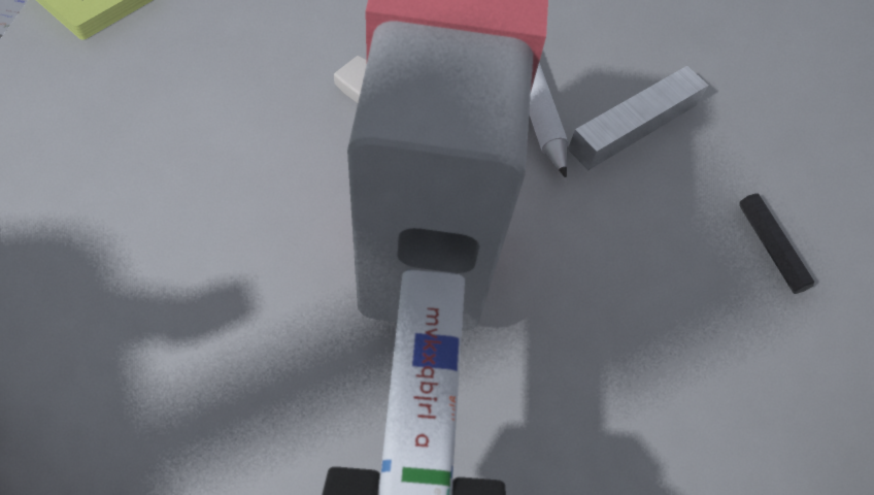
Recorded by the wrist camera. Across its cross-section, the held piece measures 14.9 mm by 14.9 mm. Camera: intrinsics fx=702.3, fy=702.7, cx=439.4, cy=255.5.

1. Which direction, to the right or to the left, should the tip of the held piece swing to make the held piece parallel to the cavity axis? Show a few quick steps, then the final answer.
Tip at [433, 284]
30 mm back along its center line: [422, 404]
If it were straight, that would be at [417, 403]
The difference has a component of 5.9 px to the right
At about 4.47 px/mm, that's 5.9 / 4.47 = 1.3 mm
Its back end leans asin(1.3 / 30) = 2° that way, so its tip points to the left
Answer: right
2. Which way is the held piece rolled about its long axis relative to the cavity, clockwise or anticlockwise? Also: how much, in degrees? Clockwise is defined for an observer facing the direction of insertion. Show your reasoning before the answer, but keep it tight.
Across its tip, its midline runs from [402, 282] to [463, 287]
Matched to the cavity, that would run from [402, 281] to [463, 287]
So it's rolled about 2° anticlockwise
Answer: 2° anticlockwise
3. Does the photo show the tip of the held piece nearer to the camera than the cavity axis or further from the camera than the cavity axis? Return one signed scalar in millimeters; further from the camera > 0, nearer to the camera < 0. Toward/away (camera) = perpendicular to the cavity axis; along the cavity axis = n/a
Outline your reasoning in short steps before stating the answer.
Tip at [433, 284], cavity at [437, 251]
Gap along the axis ≈ 8.5 mm
Pushed straight in, it lands at [437, 254]
Its miss has a component of 3.0 px further from the camera
Scale that way ≈ 1.96 px/mm
Offset = 3.0 / 1.96 = 1.5 mm
Answer: +1.5
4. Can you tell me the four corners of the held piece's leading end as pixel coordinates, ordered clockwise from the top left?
[402, 268], [465, 273], [461, 300], [402, 295]
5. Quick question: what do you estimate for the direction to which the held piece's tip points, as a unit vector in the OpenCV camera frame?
[0.07, -0.88, 0.48]
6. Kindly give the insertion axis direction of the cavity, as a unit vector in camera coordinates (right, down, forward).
[0.11, -0.87, 0.49]
